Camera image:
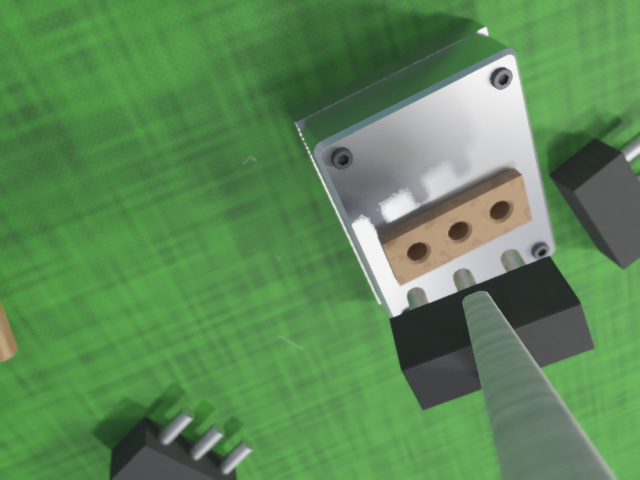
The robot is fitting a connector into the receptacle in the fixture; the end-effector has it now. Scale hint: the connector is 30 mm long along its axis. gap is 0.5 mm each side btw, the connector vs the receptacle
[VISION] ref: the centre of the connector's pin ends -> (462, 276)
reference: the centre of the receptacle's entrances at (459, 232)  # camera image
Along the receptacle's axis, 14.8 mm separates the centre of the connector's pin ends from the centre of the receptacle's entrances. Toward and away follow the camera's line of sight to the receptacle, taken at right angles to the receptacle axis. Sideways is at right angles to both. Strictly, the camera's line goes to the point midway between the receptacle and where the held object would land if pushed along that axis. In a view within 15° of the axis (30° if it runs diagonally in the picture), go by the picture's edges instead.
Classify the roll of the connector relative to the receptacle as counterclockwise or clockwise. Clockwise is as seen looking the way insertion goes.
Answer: Counterclockwise
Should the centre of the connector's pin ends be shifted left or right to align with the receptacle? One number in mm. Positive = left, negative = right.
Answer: -6
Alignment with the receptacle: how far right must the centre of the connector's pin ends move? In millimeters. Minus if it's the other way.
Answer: 6
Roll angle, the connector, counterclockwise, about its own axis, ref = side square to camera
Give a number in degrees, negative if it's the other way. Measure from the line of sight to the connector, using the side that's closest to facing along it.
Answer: 0
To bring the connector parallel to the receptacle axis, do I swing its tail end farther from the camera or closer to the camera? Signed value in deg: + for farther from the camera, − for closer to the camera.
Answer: 9
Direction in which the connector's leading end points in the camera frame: [-0.05, -0.52, 0.85]
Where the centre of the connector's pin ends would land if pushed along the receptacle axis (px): (437, 243)
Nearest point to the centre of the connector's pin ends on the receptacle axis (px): (486, 264)
